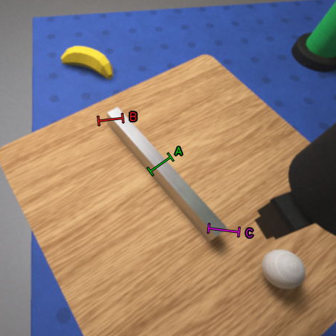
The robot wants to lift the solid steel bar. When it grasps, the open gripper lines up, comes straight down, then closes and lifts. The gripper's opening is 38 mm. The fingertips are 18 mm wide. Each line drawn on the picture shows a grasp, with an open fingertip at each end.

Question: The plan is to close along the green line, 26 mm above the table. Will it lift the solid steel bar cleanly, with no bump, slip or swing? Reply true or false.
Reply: true
